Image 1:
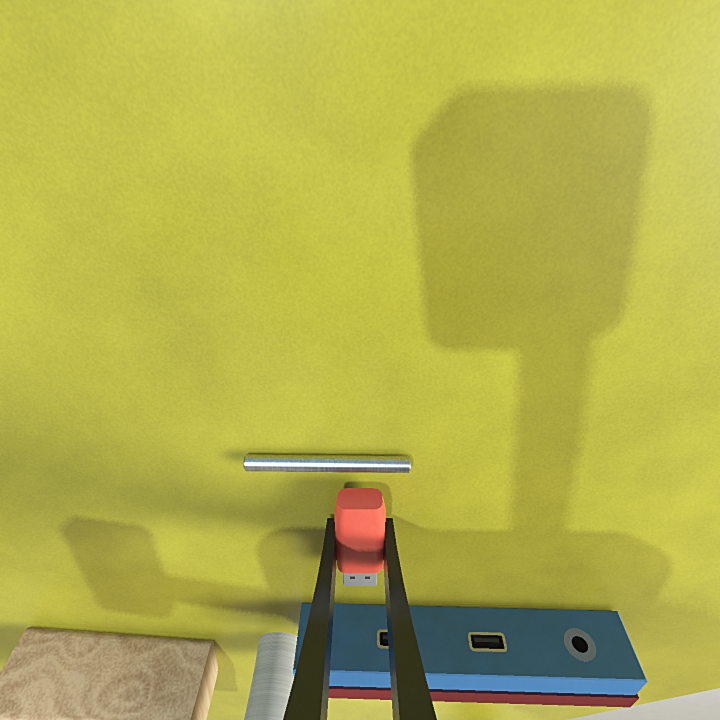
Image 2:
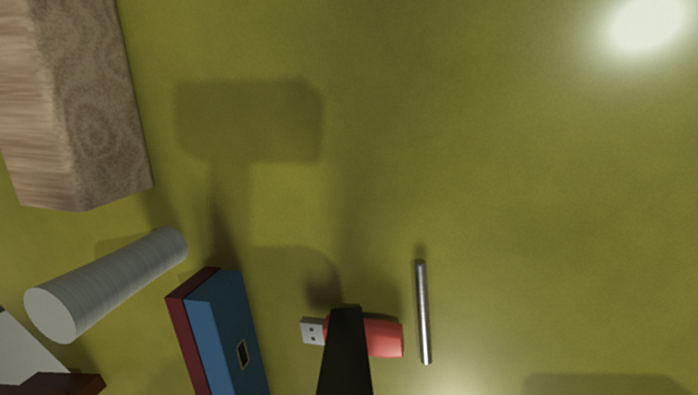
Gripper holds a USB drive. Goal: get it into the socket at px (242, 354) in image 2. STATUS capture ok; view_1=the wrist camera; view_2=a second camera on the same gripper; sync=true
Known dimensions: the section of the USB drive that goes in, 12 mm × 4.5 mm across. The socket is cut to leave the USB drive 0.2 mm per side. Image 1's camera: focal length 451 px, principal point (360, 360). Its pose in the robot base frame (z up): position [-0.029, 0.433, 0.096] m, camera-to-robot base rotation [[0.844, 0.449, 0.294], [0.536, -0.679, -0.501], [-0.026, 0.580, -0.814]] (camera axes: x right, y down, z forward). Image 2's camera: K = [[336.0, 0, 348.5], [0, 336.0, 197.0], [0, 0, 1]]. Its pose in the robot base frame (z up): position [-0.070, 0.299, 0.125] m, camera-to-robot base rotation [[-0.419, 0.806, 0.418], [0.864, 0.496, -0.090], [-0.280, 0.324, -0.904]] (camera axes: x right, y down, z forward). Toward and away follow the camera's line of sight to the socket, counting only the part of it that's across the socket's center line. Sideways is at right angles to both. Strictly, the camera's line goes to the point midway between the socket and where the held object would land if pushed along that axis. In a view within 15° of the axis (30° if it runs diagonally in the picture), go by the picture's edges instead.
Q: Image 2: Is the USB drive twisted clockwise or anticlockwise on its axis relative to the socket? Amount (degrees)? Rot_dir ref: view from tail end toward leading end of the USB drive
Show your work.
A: Across its leading end, its midline runs from (300, 318) to (305, 339)
Matched to the socket, that would run from (301, 318) to (304, 339)
So it's rolled about 1° anticlockwise
Answer: Anticlockwise, 1°

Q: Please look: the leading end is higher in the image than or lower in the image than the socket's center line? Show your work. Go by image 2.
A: Leading end at (302, 329), socket at (242, 354)
Gap along the axis ≈ 32.3 mm
Pushed straight in, it lands at (243, 322)
Its miss has a component of 31.7 px toward the top of the picture
Scale that way ≈ 2.23 px/mm
Offset = 31.7 / 2.23 = 14.2 mm
Answer: Higher
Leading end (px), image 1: (359, 580)
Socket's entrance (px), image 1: (395, 639)
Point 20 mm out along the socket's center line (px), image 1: (398, 614)
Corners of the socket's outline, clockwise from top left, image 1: (379, 631), (411, 632), (411, 646), (379, 645)
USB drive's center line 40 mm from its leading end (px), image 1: (359, 512)
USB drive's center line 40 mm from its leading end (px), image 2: (387, 339)
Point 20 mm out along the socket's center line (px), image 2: (278, 359)
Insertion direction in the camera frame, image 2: [-0.95, 0.01, 0.30]
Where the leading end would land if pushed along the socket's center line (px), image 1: (359, 622)

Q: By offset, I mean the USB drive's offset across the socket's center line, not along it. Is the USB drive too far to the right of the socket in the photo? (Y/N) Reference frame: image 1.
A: N

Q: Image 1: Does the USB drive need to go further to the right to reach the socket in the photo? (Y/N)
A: Y
